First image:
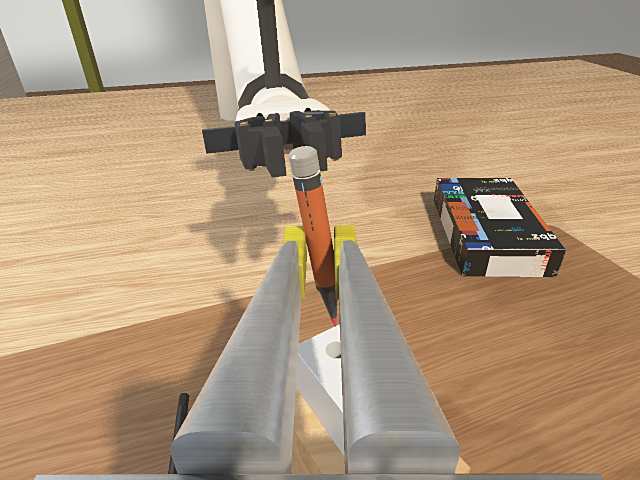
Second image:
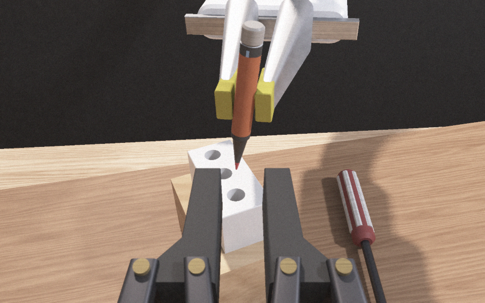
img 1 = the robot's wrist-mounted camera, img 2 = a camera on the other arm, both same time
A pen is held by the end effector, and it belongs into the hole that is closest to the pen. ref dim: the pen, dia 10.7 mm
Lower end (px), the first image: (335, 325)
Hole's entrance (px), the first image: (336, 349)
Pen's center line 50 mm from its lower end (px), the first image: (318, 238)
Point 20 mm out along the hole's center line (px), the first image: (336, 320)
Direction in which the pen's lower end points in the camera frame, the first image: [0.16, 0.83, 0.54]
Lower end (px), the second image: (236, 169)
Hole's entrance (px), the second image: (235, 194)
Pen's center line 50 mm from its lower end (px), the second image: (245, 97)
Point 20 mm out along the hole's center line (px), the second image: (234, 169)
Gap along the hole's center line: 18.7 mm
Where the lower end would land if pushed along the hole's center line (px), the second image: (237, 192)
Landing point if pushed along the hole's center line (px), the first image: (335, 353)

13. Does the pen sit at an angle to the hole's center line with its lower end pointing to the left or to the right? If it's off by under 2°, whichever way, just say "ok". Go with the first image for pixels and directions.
Right

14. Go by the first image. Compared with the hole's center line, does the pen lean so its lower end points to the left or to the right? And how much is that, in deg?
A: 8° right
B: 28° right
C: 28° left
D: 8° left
A

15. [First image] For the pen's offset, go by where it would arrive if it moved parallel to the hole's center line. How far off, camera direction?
2.2 mm too close to the camera.
